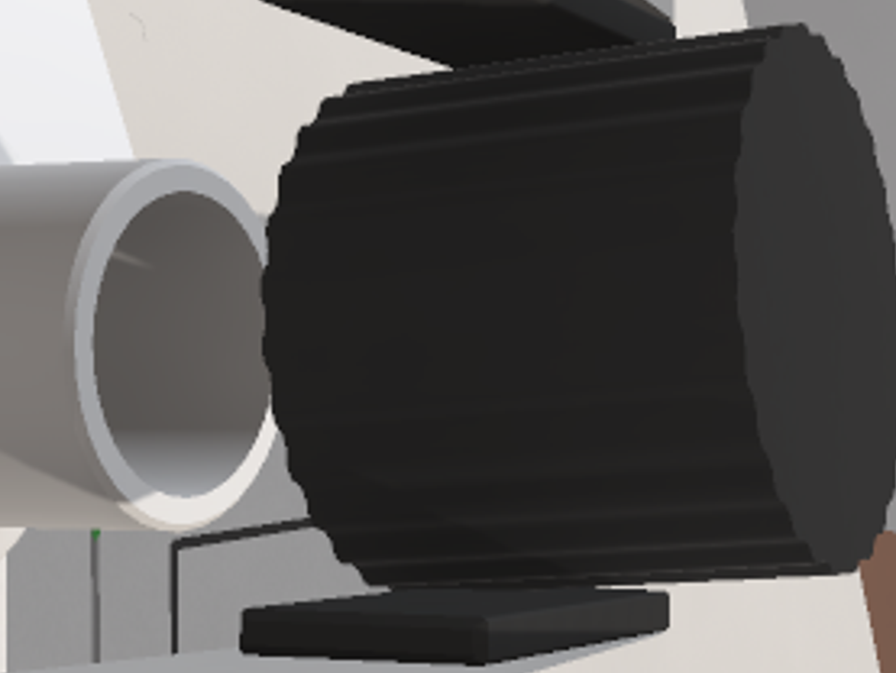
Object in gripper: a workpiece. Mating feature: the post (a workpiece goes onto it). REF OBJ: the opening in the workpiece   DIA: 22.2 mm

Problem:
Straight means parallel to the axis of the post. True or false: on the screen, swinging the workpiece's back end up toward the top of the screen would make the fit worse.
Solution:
True
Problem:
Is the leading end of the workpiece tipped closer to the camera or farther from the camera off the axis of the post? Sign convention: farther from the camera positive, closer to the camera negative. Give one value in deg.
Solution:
-1
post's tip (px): (190, 344)
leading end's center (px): (402, 337)
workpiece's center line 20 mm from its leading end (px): (750, 305)
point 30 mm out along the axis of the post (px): (685, 338)
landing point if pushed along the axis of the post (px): (190, 339)
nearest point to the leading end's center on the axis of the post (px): (402, 341)
